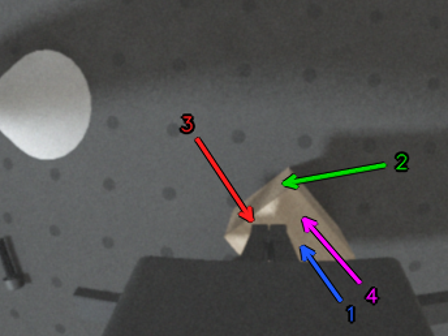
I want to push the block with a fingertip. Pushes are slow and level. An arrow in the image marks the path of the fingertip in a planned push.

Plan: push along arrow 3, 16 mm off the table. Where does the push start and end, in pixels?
From (197, 139) to (251, 219)

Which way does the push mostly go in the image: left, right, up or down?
down

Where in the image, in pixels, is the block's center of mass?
(288, 232)

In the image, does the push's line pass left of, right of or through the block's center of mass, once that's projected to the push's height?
Left of it

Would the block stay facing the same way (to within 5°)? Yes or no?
No
